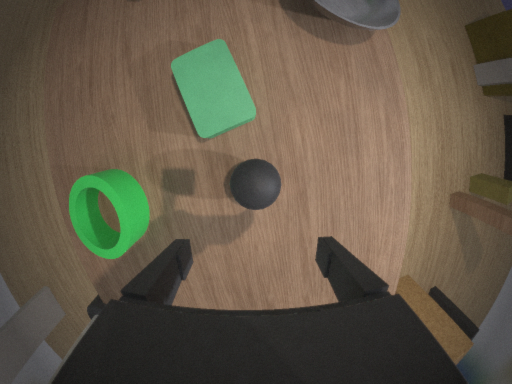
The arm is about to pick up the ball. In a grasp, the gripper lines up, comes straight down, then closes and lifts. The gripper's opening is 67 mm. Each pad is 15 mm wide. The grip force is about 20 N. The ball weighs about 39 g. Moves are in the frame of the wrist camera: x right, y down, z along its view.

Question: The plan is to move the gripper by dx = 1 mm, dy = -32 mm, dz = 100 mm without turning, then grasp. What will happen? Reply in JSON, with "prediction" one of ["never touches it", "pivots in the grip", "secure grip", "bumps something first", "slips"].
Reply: {"prediction": "secure grip"}

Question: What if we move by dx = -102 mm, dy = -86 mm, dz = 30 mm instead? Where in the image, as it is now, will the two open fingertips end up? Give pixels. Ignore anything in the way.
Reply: [98, 129] and [163, 117]

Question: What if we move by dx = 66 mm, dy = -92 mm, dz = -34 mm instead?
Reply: [328, 50] and [433, 80]

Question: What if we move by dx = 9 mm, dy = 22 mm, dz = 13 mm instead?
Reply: [214, 279] and [321, 275]

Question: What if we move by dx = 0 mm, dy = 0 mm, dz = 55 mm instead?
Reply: [212, 231] and [296, 230]
